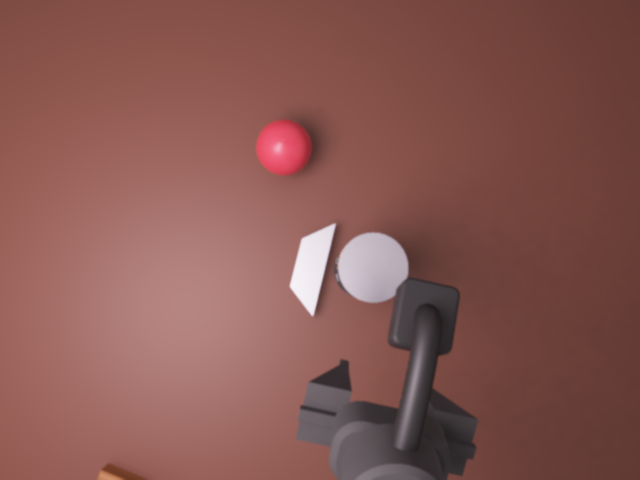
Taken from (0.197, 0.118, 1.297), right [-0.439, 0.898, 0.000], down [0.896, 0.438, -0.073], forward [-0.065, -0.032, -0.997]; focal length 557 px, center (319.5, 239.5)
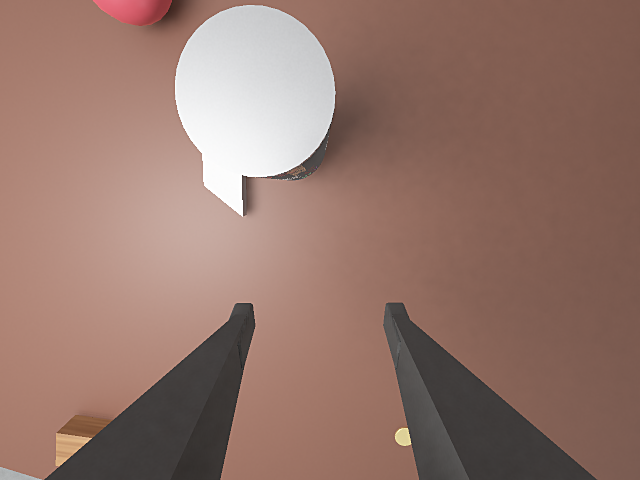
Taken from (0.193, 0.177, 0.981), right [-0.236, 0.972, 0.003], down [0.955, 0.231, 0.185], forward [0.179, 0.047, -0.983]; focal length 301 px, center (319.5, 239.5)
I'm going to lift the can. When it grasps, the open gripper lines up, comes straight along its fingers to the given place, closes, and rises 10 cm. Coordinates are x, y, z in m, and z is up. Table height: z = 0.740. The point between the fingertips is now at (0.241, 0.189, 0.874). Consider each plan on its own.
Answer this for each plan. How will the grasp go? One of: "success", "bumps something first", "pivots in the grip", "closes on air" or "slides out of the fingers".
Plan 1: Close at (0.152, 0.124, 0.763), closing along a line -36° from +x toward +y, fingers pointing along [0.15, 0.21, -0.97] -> bumps something first
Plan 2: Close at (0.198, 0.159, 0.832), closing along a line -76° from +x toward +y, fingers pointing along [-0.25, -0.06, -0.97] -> slides out of the fingers
